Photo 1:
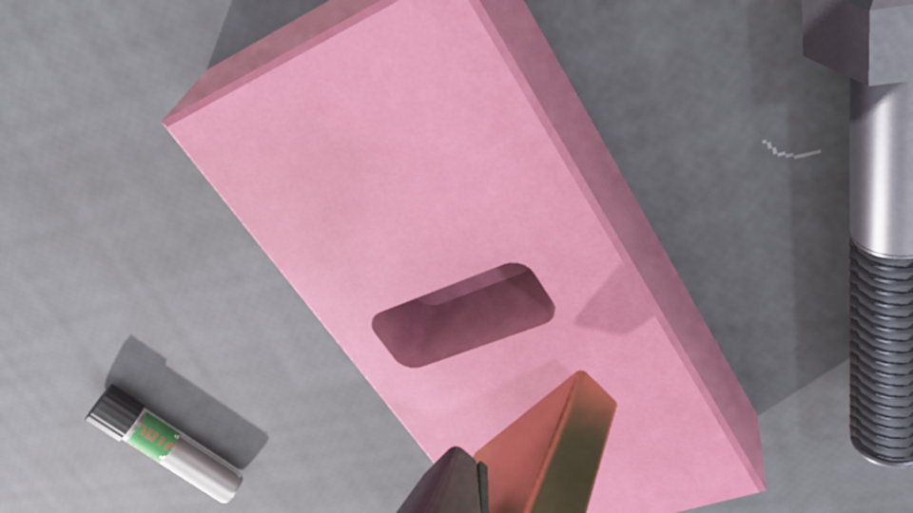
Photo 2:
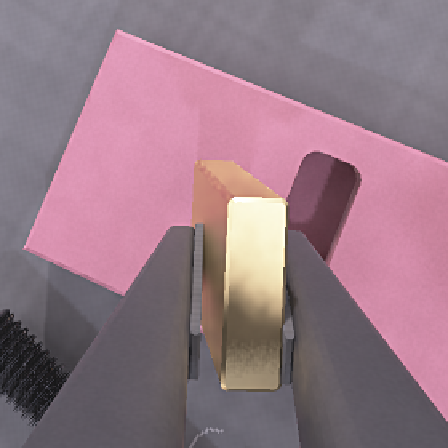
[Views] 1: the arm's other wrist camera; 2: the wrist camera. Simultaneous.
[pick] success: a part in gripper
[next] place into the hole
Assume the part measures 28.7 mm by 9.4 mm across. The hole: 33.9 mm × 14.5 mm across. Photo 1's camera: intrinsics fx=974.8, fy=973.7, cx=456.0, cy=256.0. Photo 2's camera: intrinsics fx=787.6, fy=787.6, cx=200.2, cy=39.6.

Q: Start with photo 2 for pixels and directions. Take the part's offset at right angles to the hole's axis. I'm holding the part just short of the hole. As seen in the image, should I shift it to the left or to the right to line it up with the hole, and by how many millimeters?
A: To the right, 21.5 mm

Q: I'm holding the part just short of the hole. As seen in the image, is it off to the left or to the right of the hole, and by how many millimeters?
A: To the left, 21.5 mm

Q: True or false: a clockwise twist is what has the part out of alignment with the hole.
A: False

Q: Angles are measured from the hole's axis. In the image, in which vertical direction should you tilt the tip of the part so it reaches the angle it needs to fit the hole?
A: Down

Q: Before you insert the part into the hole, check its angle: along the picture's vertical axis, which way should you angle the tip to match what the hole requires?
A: Down

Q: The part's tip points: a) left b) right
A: a

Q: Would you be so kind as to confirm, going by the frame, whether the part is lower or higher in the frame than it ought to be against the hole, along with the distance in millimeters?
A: Higher, 1.0 mm
